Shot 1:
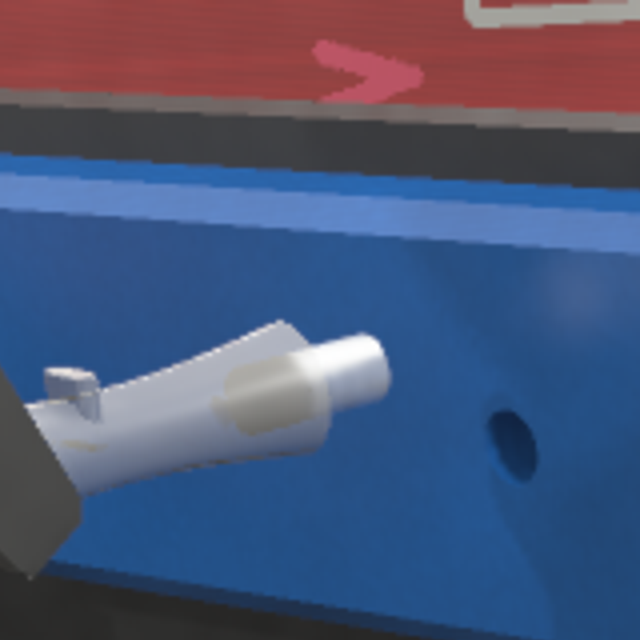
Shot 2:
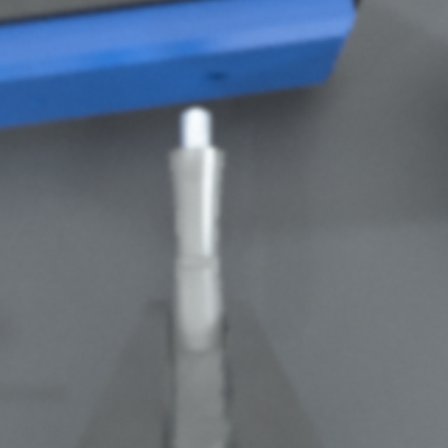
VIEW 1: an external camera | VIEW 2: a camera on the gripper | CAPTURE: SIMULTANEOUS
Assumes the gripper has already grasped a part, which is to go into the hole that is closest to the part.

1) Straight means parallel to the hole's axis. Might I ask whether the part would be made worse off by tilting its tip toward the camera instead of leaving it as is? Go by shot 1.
Yes

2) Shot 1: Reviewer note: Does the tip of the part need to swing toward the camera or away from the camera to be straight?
The tip needs to swing 7.2° away from the camera.

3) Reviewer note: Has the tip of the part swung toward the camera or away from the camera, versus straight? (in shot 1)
The tip has swung 7.2° toward the camera.

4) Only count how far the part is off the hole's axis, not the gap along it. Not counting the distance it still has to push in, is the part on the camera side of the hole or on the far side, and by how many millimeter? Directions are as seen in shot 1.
On the far side, 1.8 mm.

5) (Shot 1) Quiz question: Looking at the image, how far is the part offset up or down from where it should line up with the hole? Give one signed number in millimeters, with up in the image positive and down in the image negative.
+6.0 mm
